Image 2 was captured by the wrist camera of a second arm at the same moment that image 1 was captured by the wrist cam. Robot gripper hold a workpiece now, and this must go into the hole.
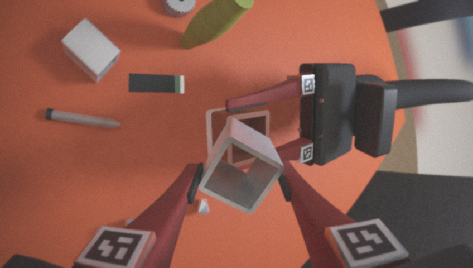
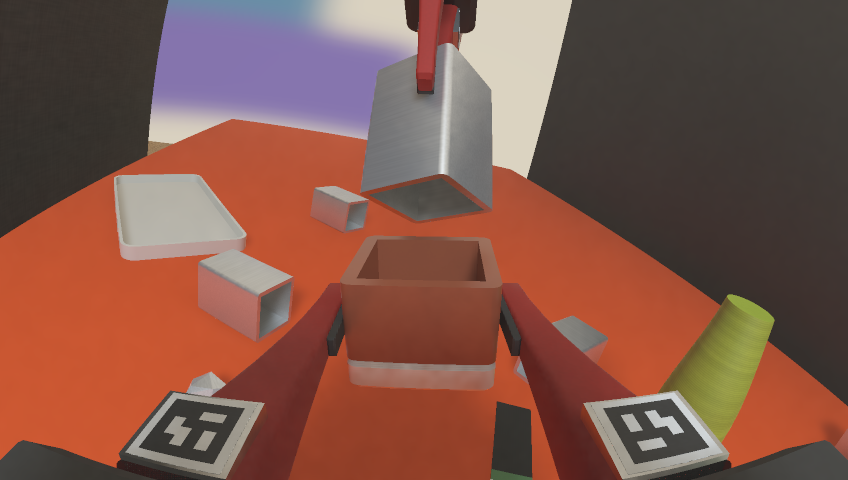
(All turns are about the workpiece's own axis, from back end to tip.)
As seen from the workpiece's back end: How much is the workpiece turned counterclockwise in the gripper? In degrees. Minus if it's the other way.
-31
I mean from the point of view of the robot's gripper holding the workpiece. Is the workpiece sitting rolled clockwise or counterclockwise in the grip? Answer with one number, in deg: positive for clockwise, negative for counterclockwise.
+31
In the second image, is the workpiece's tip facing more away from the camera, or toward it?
toward
